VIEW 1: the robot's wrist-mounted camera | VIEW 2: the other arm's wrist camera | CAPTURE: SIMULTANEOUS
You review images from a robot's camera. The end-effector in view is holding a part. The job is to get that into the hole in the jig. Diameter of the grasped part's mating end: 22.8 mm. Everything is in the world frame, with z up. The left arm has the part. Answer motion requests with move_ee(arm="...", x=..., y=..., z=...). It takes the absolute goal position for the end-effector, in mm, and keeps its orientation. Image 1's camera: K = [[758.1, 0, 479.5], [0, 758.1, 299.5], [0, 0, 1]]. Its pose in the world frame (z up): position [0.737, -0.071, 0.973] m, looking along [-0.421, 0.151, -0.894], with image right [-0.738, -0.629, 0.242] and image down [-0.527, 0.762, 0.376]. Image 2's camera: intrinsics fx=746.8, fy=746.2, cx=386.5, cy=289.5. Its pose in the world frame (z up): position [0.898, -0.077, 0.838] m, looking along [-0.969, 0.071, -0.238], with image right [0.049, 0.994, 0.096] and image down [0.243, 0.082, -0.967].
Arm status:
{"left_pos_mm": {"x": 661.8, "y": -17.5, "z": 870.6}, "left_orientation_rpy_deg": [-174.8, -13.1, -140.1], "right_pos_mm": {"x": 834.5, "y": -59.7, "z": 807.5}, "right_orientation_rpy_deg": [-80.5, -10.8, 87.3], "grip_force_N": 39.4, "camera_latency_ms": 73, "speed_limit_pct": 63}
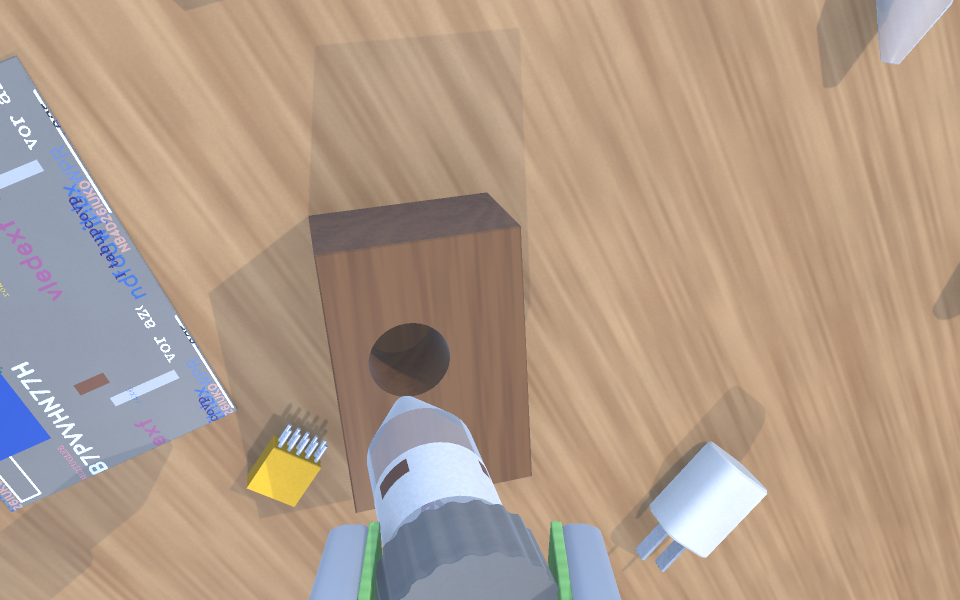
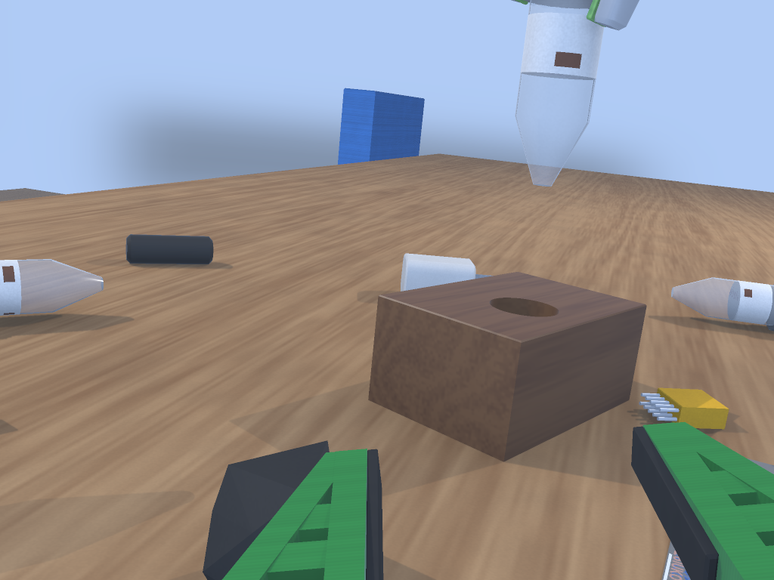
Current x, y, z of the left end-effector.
{"x": 661.8, "y": -17.5, "z": 870.6}
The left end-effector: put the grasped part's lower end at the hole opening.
move_ee(arm="left", x=649.1, y=-14.3, z=827.1)
